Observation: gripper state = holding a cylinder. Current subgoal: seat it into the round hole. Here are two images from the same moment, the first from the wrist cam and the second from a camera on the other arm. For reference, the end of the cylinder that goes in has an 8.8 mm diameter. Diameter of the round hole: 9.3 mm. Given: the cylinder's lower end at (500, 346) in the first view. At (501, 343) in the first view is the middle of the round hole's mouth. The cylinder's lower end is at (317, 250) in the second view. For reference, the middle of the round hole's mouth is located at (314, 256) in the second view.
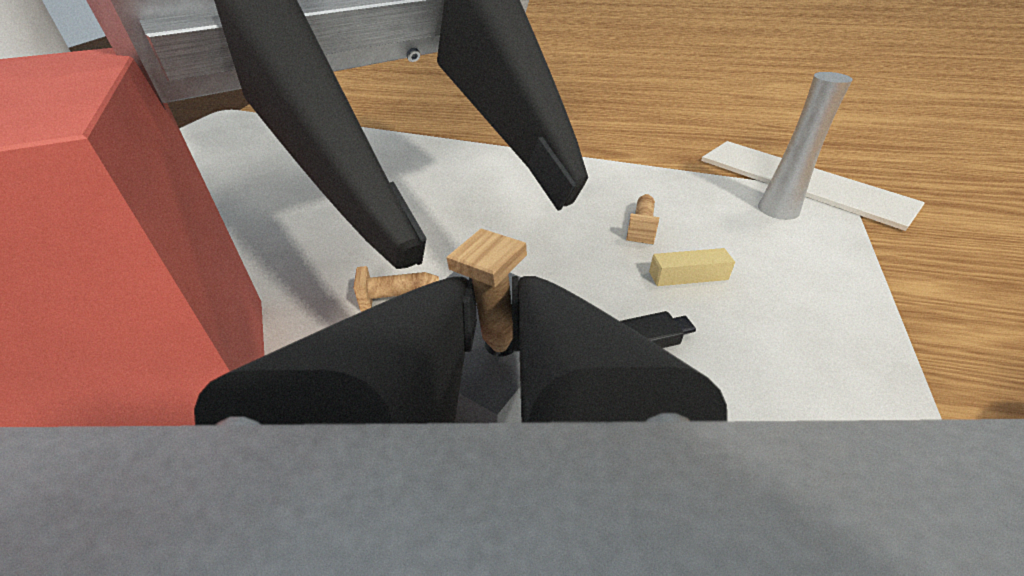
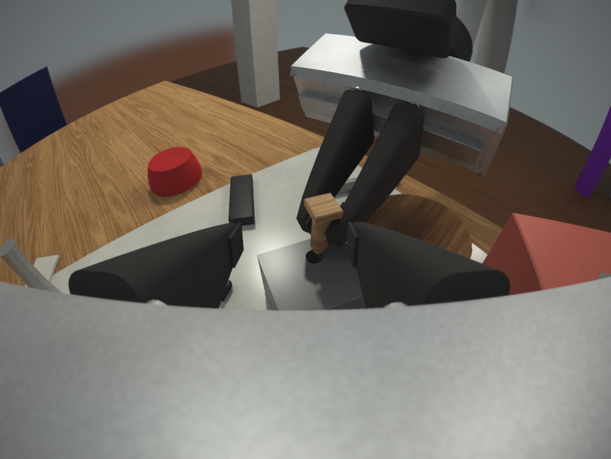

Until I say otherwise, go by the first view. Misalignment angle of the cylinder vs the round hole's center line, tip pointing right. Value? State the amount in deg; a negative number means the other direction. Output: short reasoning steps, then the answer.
Tip at (500, 346)
30 mm back along its center line: (487, 258)
If it were straight, that would be at (496, 258)
The difference has a component of 9.2 px left
At about 4.34 px/mm, that's 9.2 / 4.34 = 2.1 mm
Its rear end leans asin(2.1 / 30) = 4° that way, so its tip points right
Answer: 4
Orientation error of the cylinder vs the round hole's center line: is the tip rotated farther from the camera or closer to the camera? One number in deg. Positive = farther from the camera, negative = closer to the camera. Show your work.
Tip at (500, 346)
30 mm back along its center line: (487, 258)
If it were straight, that would be at (496, 258)
The difference has a component of 0.8 px farther from the camera
At about 2.62 px/mm, that's 0.8 / 2.62 = 0.3 mm
Its rear end leans asin(0.3 / 30) = 1° that way, so its tip points closer to the camera
Answer: -1
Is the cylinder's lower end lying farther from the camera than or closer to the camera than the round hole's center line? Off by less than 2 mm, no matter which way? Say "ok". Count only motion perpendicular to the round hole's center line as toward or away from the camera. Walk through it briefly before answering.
The first view: tip at (500, 346), round hole at (501, 343)
The second view: tip at (317, 250), round hole at (314, 256)
Let g be the gap along the axis, d the offset away from the first view's camera, and s the offset to the right in the first view
s ≈ -0.3 mm
In the first view it looks -0.7 mm out along the axis: 0.68 g + 0.74 d = -0.7
In the second view it looks 3.0 mm out along the axis: 0.64 g - 0.67 d + 0.38 s = 3.0
Solving: g = 2.0 mm, d = -2.8 mm
Answer: closer
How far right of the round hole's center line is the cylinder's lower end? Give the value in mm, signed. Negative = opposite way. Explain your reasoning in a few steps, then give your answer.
Tip at (500, 346), round hole at (501, 343)
Gap along the axis ≈ 2.0 mm
Pushed straight in, it lands at (500, 351)
Its miss has a component of 1.2 px left
Scale that way ≈ 3.62 px/mm
Offset = 1.2 / 3.62 = 0.3 mm
Answer: -0.3
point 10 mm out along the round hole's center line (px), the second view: (314, 243)
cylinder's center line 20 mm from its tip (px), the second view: (321, 224)
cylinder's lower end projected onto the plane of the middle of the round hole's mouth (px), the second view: (317, 253)
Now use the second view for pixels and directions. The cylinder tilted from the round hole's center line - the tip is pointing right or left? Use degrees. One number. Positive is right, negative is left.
-3
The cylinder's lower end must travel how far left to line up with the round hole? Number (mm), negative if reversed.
1.6
